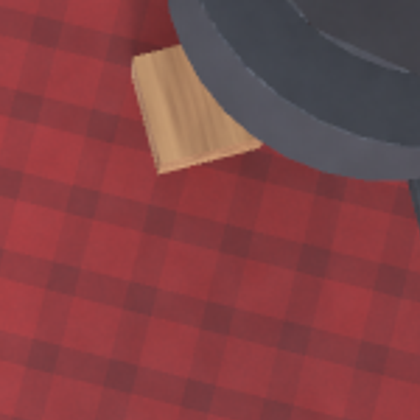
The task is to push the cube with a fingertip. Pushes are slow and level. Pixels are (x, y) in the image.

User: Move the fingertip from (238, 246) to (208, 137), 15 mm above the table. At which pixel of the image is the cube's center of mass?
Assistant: (197, 103)

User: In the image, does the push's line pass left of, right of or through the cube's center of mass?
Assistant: Through it

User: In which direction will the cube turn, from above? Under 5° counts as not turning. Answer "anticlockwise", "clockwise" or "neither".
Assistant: neither
